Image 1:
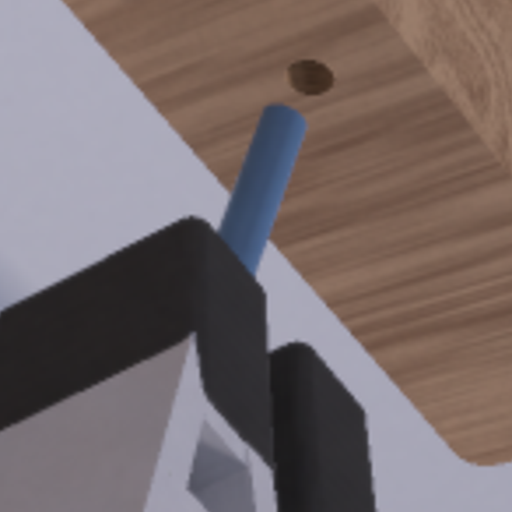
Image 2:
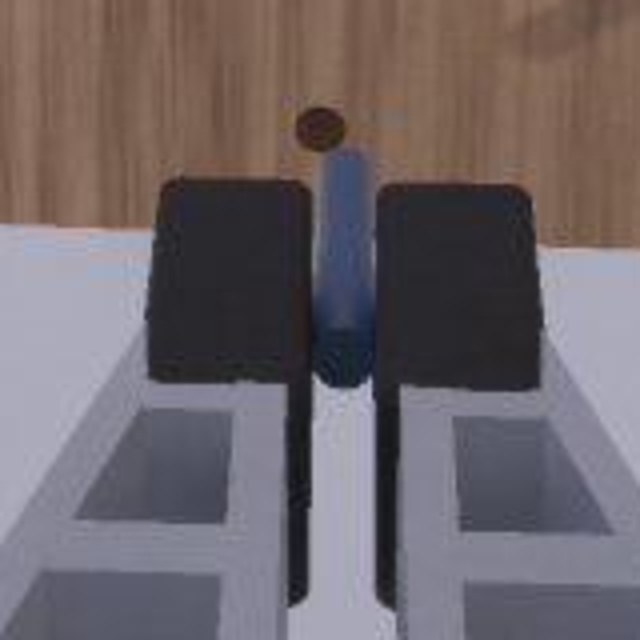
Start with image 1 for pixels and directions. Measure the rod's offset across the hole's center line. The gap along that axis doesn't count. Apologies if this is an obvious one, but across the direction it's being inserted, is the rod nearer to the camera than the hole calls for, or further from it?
nearer
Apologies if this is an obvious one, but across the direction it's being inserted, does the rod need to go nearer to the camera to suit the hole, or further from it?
further
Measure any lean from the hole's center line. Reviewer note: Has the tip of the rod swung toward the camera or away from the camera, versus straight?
The tip has swung 5° toward the camera.
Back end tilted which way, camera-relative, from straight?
Away from the camera.
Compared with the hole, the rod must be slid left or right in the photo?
Right
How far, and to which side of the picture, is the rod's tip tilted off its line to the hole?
10° to the right
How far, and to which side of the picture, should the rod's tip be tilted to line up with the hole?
10° to the left
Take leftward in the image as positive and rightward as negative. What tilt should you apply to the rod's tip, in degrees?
10°
